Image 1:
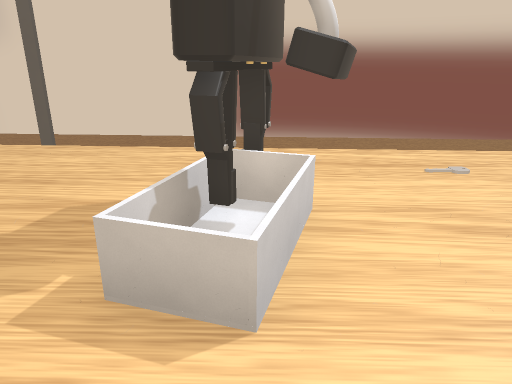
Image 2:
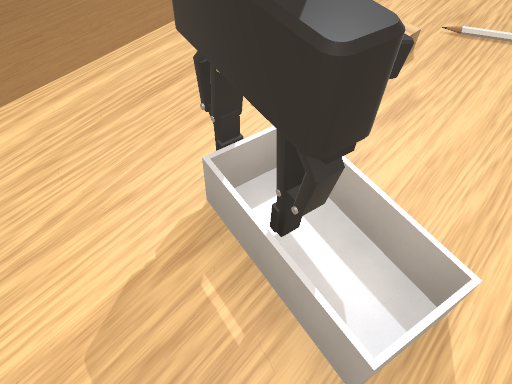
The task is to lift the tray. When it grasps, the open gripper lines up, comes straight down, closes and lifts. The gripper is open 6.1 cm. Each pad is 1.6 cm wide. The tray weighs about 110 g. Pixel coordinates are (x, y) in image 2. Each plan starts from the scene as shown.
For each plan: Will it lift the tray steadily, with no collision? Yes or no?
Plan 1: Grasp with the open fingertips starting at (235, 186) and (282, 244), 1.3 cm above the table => No
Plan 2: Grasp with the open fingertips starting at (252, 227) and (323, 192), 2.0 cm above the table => No
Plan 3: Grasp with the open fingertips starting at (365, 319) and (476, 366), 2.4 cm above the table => Yes
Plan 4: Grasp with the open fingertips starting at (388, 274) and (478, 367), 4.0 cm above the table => Yes
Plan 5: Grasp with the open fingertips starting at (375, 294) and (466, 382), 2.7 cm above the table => Yes
